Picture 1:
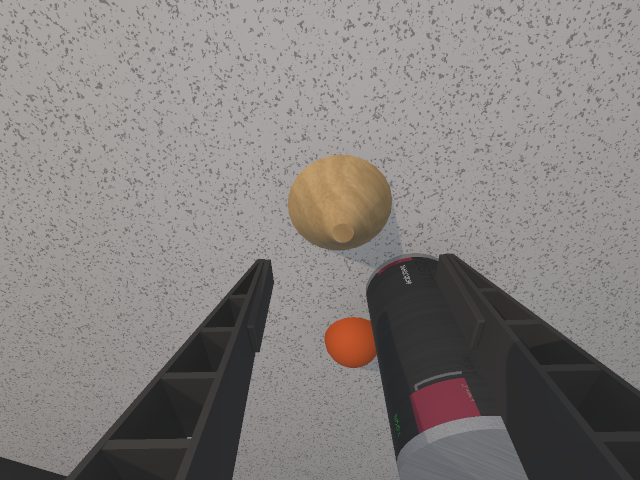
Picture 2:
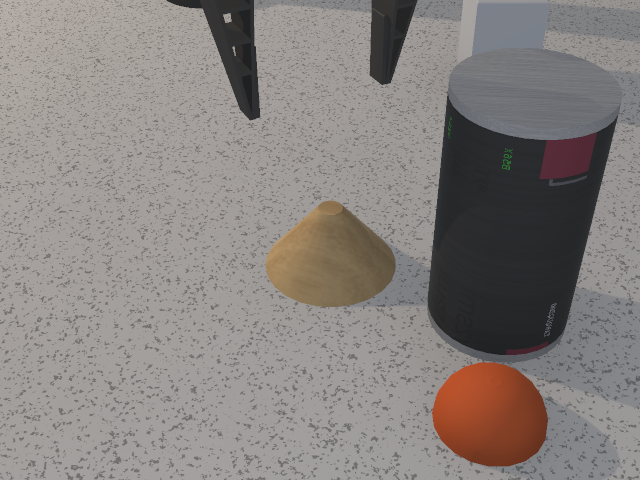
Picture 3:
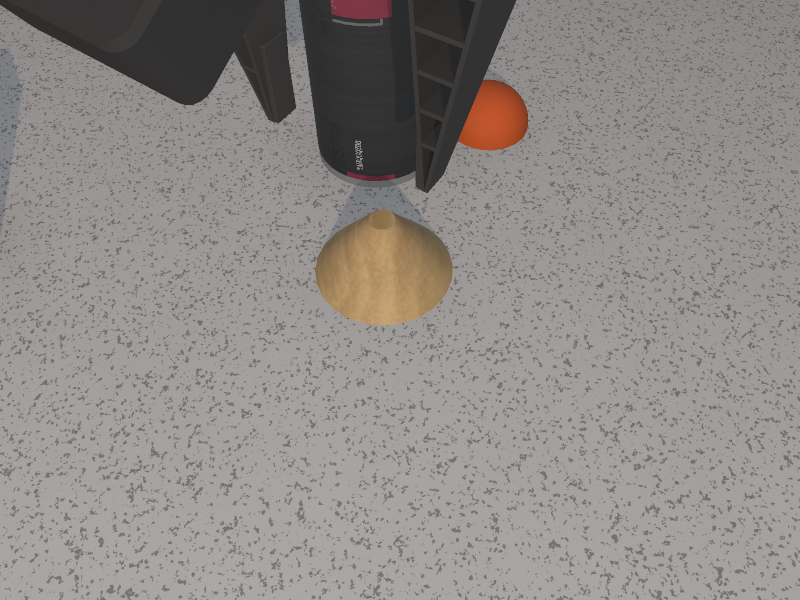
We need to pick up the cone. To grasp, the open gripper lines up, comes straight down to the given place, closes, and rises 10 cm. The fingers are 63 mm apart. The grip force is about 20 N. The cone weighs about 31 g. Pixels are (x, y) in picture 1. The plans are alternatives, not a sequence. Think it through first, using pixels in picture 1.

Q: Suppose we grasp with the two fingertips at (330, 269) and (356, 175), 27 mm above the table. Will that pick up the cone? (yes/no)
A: Way in: clear.
The fingers overlap it by 9 mm from their tips.
They meet a corner or a slope.
That's too steep for friction to hold.
Answer: no

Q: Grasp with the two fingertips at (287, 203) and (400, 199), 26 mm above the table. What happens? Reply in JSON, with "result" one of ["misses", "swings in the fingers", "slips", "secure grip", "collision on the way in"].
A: Way in: clear.
The fingers overlap it by 5 mm from their tips.
They meet a corner or a slope.
That's too steep for friction to hold.
Answer: {"result": "slips"}
